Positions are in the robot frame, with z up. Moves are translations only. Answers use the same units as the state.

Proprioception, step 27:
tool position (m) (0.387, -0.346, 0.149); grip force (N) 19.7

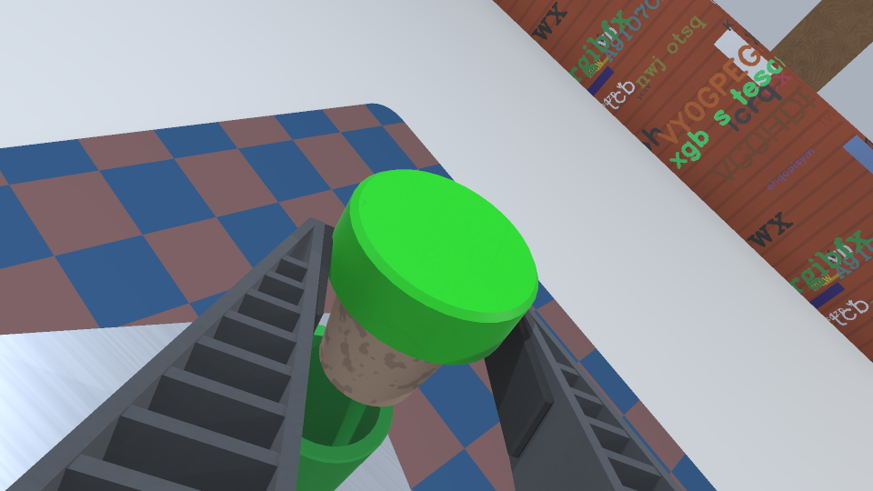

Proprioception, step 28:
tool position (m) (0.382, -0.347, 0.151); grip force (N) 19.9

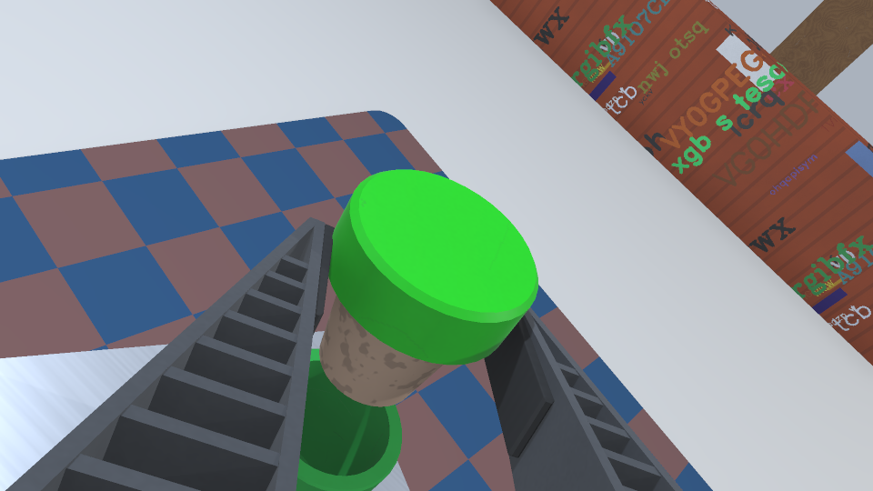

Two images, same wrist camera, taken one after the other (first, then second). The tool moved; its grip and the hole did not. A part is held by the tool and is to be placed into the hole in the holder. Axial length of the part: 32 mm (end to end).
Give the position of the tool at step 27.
(0.387, -0.346, 0.149)
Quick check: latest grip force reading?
19.9 N
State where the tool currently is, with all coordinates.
(0.382, -0.347, 0.151)
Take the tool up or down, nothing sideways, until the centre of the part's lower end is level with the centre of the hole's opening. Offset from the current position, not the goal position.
(0.000, 0.000, -0.012)
